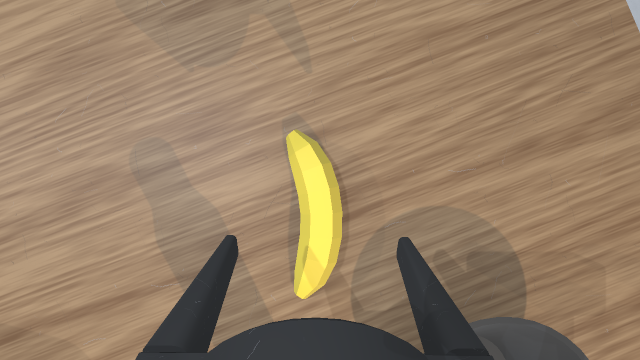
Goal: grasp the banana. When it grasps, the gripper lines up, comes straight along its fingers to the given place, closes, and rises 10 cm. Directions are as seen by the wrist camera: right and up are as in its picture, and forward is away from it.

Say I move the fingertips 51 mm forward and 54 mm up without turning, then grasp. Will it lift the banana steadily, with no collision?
No.
